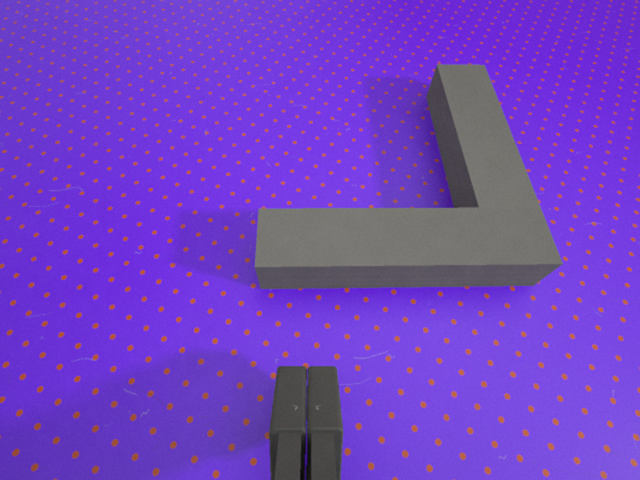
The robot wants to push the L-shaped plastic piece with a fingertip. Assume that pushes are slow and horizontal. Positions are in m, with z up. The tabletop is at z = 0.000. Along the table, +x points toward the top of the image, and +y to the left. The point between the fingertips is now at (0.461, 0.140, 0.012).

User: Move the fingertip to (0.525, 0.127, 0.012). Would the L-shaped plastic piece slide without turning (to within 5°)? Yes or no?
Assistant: No

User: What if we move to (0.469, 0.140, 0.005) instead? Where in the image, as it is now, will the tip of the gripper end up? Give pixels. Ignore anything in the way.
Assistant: (307, 372)

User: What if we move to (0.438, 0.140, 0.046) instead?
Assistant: (305, 471)

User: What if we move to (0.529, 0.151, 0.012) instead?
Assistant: (285, 227)
